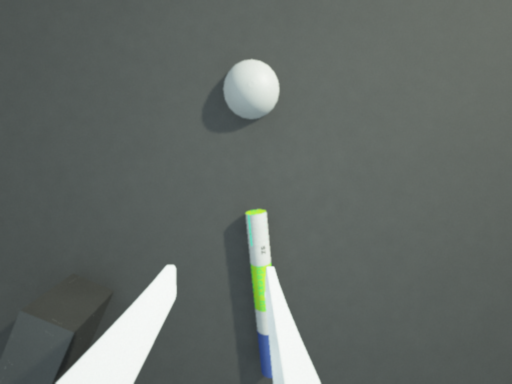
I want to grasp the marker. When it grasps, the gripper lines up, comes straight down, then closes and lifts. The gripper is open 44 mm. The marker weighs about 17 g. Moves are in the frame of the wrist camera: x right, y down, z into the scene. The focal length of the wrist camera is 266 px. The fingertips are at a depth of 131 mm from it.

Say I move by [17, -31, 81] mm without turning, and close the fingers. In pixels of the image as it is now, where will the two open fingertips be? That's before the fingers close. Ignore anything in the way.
[227, 206] and [282, 208]

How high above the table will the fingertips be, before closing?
3 mm

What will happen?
It's held firmly, and lifts cleanly.

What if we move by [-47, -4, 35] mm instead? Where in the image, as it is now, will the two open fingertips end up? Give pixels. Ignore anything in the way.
[117, 255] and [188, 256]

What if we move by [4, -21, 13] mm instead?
[190, 233] and [272, 234]

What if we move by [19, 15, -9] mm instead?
[212, 320] and [308, 321]

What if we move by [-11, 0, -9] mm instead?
[145, 287] and [241, 288]

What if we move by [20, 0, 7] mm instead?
[217, 276] and [302, 277]

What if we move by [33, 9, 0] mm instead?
[243, 299] and [333, 300]

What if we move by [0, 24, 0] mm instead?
[175, 329] and [265, 329]
